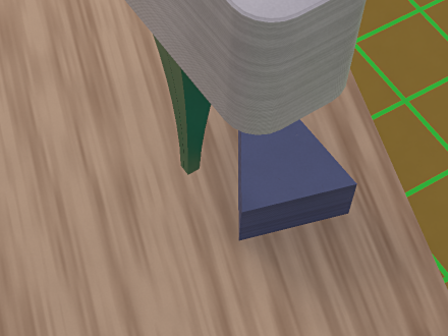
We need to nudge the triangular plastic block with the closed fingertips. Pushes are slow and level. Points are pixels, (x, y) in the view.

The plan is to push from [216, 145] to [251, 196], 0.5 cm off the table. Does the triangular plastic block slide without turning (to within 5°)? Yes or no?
No
